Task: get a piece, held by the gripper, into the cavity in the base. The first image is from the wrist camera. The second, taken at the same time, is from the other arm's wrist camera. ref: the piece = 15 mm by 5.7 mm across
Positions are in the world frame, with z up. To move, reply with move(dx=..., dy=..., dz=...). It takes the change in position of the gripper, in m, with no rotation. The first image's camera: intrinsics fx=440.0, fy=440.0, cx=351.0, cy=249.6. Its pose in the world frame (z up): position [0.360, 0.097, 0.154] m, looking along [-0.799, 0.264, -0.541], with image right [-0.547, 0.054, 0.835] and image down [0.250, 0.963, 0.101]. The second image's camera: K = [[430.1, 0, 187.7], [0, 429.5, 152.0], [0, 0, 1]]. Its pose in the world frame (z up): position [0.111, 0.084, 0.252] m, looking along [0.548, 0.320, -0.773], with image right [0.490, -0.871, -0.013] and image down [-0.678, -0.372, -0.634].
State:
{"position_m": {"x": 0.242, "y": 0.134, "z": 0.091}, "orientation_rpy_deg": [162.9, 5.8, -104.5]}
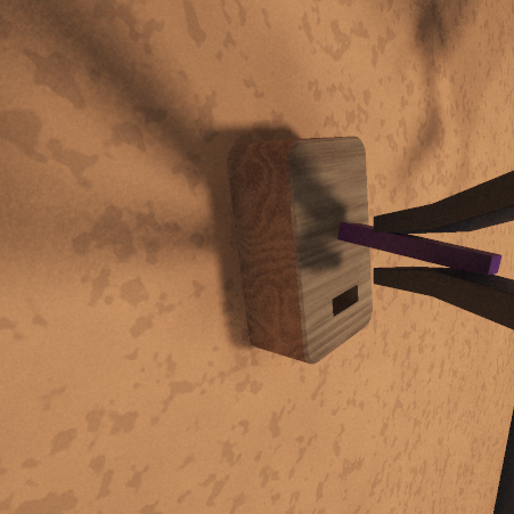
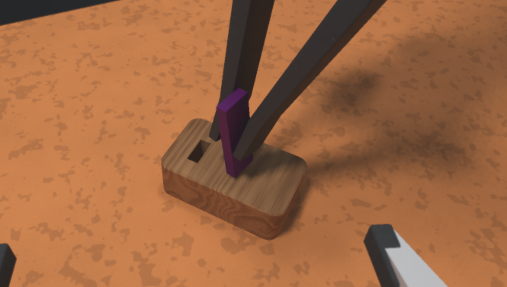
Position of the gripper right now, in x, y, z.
{"x": 0.242, "y": 0.134, "z": 0.091}

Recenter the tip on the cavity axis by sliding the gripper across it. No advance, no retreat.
move(dx=0.001, dy=0.025, dz=0.000)

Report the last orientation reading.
[162.9, 5.8, -104.5]
